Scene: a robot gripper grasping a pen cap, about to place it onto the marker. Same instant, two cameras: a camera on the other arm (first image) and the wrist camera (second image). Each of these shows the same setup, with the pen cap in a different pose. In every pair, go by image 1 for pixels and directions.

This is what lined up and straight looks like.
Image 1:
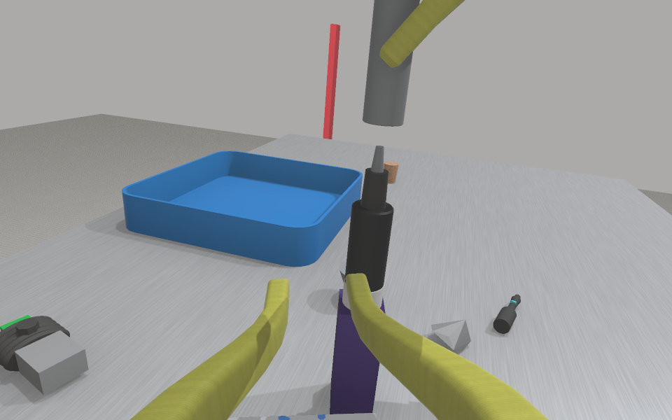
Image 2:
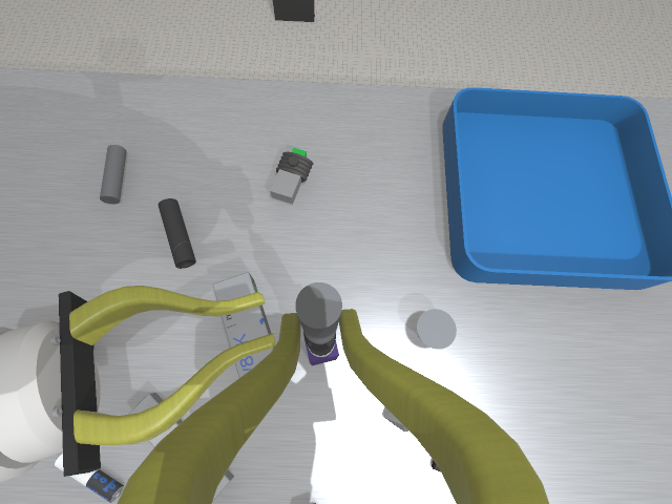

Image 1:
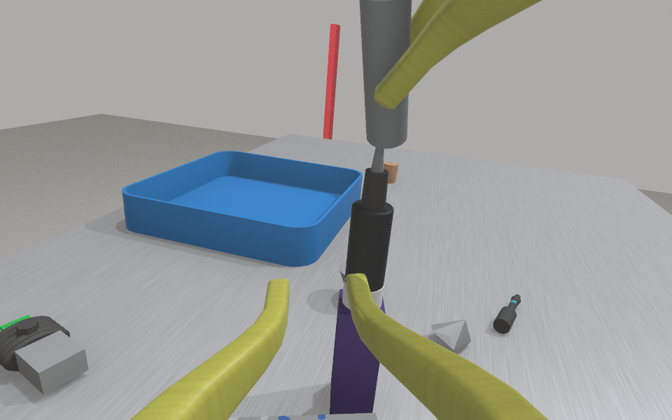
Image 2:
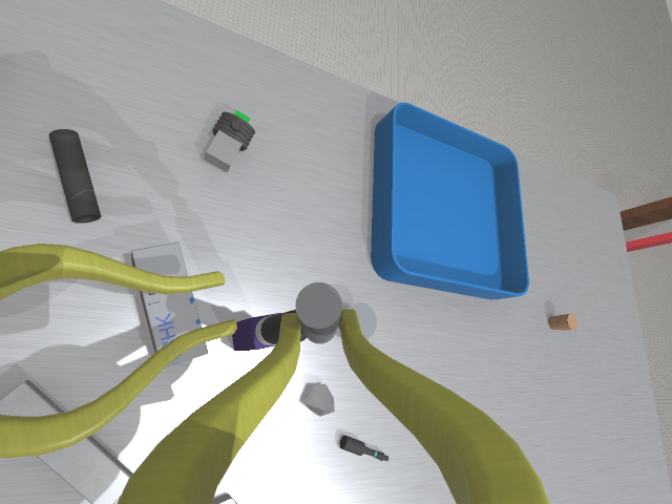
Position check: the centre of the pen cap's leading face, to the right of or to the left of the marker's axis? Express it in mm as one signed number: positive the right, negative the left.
2

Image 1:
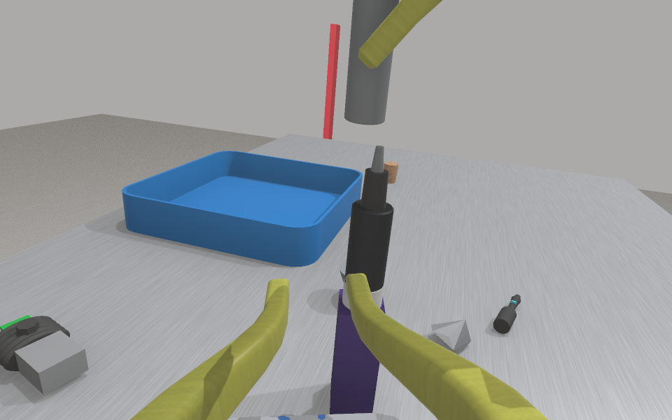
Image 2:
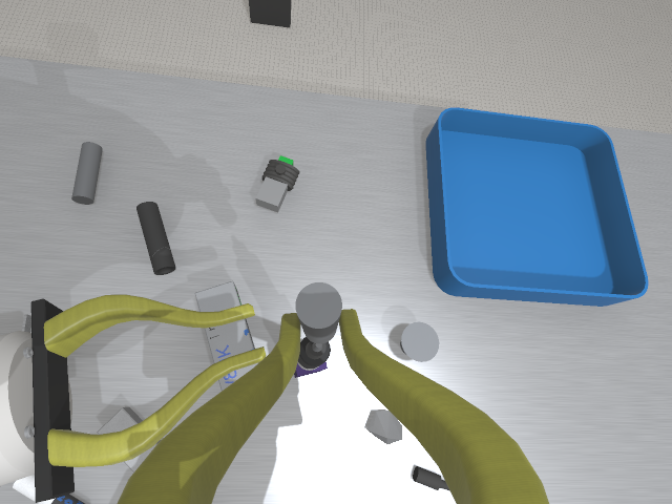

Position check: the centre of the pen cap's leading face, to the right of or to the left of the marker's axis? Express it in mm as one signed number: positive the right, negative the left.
-6

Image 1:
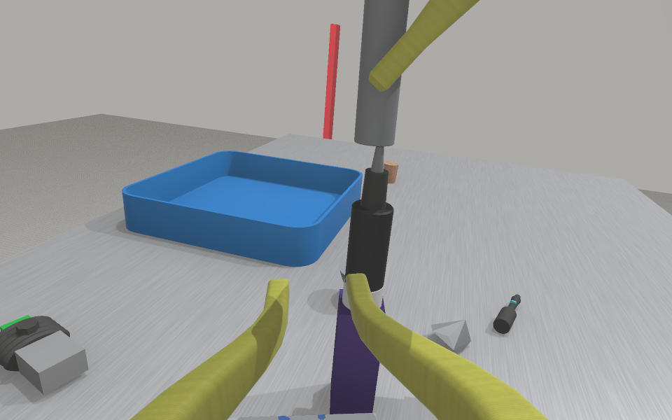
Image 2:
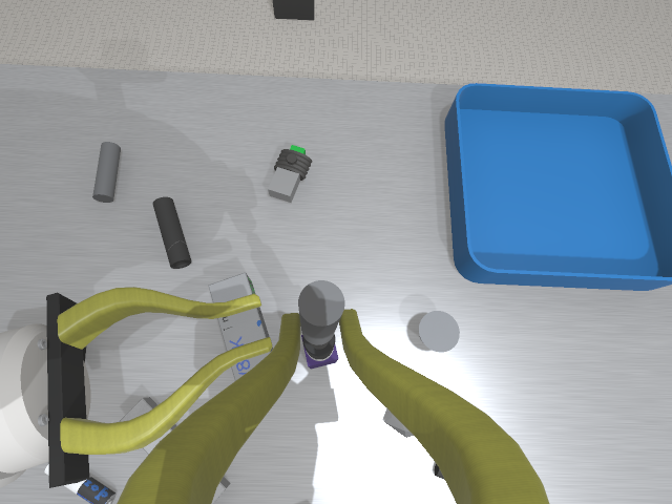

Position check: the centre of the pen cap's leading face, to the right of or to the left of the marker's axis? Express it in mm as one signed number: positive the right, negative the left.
-2
